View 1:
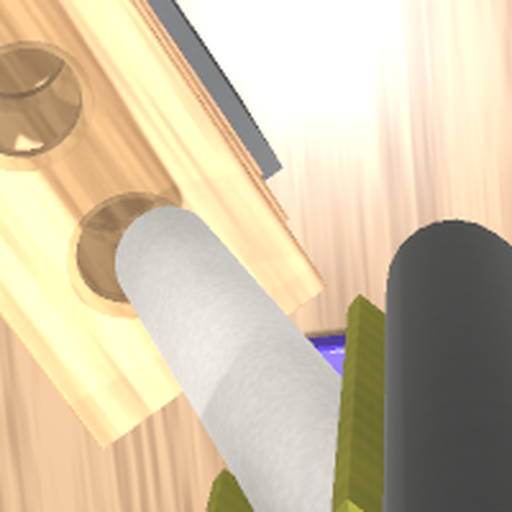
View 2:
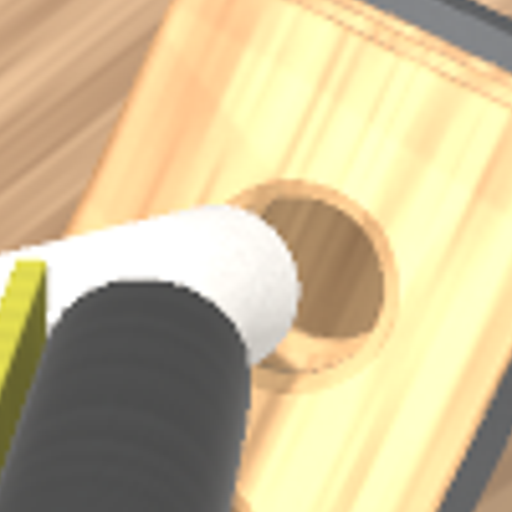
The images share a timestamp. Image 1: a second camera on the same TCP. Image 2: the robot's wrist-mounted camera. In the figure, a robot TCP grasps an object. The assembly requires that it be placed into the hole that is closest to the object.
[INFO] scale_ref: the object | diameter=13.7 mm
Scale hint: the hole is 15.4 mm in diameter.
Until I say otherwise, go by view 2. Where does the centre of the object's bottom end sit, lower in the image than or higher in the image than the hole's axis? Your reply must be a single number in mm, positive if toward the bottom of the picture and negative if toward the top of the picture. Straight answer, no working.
-1

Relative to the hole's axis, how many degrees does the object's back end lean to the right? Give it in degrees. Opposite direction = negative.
-9

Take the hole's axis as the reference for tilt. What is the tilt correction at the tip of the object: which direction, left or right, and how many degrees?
Left, 9°

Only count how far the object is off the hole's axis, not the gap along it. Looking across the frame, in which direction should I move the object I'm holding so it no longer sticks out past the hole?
To the right.

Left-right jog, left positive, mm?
-5 mm

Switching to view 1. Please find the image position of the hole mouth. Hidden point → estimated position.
(132, 255)

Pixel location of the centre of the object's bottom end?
(164, 256)

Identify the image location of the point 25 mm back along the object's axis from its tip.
(213, 323)

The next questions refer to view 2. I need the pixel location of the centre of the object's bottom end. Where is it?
(222, 287)

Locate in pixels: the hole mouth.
(292, 287)

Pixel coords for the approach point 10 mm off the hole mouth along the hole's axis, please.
(274, 300)

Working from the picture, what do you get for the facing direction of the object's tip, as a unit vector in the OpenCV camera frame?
[0.20, -0.13, 0.97]

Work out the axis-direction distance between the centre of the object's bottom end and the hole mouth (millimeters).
8

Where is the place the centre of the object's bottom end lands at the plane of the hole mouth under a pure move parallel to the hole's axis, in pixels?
(238, 276)

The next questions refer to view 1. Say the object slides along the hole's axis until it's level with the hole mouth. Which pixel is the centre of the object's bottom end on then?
(155, 229)
